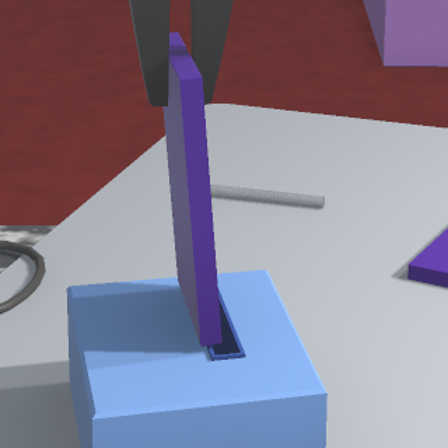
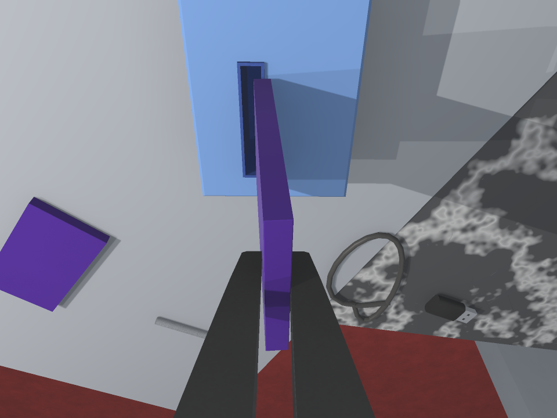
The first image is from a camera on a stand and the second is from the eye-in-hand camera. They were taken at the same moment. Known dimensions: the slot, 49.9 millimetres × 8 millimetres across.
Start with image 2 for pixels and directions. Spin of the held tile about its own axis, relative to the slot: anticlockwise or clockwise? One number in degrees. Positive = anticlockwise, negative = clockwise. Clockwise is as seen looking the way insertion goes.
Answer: 0
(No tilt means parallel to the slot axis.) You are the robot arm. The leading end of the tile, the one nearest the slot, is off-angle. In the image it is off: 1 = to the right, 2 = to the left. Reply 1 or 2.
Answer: 2
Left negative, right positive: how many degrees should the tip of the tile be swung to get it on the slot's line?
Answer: 4°
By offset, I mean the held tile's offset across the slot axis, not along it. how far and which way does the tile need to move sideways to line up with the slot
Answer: 4.7 mm left
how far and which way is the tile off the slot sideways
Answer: 4.7 mm right
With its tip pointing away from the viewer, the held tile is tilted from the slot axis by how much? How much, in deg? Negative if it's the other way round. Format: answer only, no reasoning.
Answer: 1
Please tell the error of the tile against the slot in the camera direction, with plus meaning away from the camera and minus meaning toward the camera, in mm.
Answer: +3.3 mm
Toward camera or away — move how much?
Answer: 3.3 mm toward the camera.
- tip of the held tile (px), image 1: (199, 311)
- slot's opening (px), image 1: (214, 319)
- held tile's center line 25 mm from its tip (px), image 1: (193, 241)
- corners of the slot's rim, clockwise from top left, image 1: (190, 288), (213, 286), (240, 352), (215, 355)
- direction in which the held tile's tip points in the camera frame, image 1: [0.02, 0.94, 0.34]
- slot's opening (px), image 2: (252, 125)
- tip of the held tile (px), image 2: (263, 135)
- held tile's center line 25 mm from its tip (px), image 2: (265, 166)
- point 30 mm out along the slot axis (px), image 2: (248, 162)
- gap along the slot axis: 0.0015 m
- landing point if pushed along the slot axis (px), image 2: (263, 133)
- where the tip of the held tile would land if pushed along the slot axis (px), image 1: (199, 315)
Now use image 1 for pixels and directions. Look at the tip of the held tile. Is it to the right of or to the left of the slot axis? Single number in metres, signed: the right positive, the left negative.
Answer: -0.0049
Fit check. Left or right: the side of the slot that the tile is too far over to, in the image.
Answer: Left
